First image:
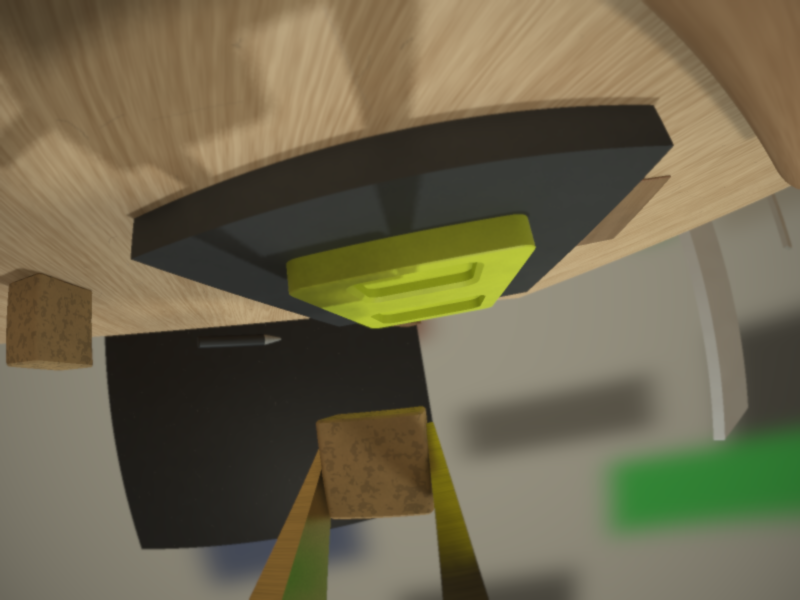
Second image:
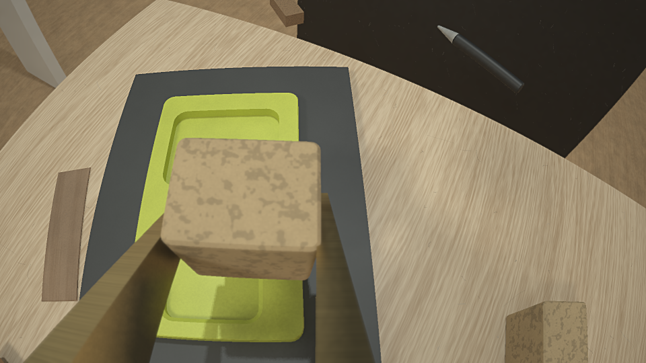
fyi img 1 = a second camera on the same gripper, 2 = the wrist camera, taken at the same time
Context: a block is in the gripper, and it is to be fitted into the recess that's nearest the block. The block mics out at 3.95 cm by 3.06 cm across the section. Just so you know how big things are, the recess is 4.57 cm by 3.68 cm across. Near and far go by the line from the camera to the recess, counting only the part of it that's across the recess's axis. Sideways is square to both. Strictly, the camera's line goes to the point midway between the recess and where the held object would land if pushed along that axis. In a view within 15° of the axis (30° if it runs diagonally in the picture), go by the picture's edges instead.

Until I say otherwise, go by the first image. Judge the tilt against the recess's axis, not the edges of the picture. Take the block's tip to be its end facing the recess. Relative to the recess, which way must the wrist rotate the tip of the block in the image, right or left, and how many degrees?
Left, 2.5 degrees

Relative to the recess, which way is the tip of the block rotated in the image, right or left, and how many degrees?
Right, 2.5 degrees

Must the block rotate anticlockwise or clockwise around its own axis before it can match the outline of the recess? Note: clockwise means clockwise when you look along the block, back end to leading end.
Anticlockwise

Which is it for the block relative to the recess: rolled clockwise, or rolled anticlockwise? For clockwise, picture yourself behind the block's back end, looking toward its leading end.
Clockwise

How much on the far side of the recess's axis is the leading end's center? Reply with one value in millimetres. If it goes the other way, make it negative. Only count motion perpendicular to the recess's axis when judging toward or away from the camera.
8.2

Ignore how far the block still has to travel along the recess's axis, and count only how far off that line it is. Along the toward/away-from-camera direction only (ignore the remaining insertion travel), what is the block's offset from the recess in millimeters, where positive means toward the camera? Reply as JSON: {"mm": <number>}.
{"mm": -8.2}

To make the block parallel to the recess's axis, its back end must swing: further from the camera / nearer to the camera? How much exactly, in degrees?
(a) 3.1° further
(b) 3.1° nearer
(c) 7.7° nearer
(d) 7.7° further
a

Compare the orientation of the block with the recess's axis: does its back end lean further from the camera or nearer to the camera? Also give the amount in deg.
3.1° nearer
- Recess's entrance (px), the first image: (418, 285)
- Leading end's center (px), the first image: (373, 413)
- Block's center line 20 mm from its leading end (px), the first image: (379, 462)
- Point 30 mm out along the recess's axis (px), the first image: (431, 362)
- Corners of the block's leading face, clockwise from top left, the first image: (316, 420), (338, 414), (423, 406), (419, 411)
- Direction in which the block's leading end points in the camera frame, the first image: [-0.12, -0.97, 0.23]
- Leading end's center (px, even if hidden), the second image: (253, 235)
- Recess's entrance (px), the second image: (210, 280)
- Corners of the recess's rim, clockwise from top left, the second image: (168, 242), (258, 243), (258, 319), (161, 316)
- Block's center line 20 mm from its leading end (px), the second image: (248, 215)
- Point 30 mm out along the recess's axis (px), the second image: (193, 261)
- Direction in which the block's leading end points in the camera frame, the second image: [-0.10, 0.44, 0.89]
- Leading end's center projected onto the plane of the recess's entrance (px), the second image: (264, 271)
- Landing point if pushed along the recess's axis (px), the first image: (356, 299)

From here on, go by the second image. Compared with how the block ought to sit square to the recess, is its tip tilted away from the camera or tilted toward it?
Away from the camera
